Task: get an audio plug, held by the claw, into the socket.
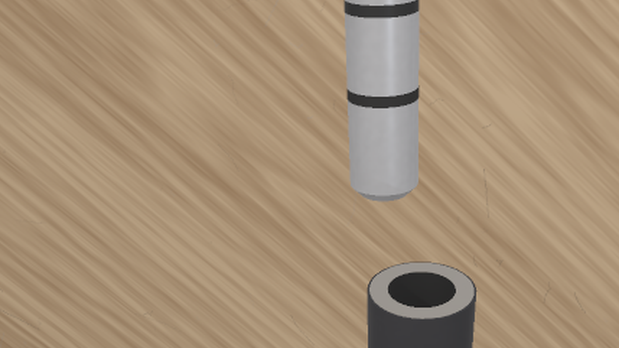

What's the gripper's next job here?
Tilt the audio plug's back end 4° toward the viewer, pivoting on its tip. Move the audio plug 3.8 mm to the right and 1.8 mm away from the viewer. Then push it straight in.
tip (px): (384, 192)
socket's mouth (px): (421, 289)
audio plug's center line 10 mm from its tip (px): (382, 86)
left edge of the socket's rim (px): (387, 289)
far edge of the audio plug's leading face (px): (384, 183)
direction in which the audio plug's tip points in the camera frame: [0.03, 0.85, 0.52]
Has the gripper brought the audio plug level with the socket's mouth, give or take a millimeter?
no
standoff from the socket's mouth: 11.9 mm
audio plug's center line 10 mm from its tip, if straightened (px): (384, 89)
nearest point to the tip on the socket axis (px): (425, 184)
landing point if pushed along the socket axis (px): (383, 298)
